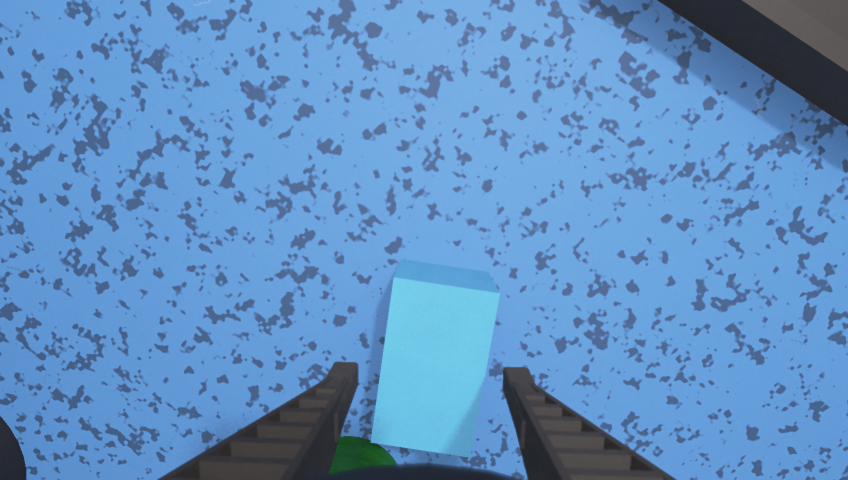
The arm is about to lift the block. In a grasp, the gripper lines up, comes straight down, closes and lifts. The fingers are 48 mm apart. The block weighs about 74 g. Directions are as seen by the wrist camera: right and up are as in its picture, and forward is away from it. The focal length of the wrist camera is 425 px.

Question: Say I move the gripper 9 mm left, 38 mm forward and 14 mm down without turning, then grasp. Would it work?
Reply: No.
